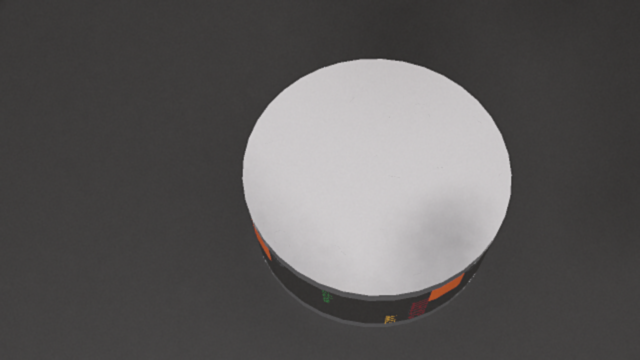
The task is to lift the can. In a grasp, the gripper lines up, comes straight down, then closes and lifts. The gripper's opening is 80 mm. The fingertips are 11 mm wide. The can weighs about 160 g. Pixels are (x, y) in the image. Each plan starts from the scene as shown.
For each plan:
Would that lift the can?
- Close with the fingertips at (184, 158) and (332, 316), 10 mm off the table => No.
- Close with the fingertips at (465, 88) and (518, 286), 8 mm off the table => No.
